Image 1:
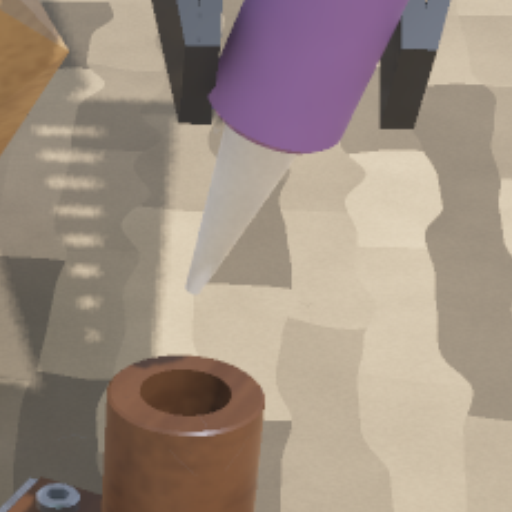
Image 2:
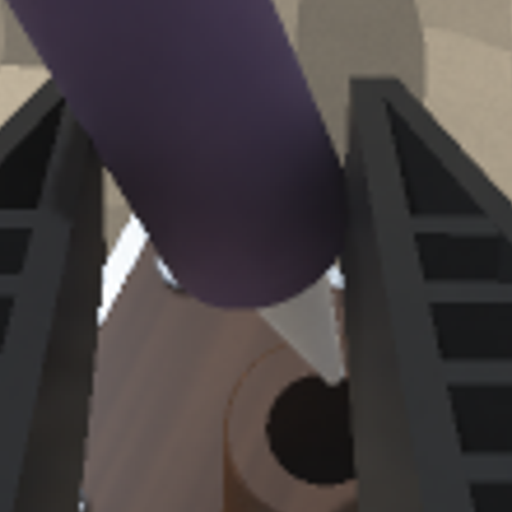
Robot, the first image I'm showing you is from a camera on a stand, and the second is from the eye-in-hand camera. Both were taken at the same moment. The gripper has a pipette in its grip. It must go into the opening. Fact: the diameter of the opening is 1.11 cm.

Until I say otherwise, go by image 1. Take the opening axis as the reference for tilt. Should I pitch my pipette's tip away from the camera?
No.

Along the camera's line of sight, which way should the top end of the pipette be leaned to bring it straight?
Away from the camera

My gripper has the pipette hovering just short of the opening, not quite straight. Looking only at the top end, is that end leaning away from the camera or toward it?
Toward the camera.

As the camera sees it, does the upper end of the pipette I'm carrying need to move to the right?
No
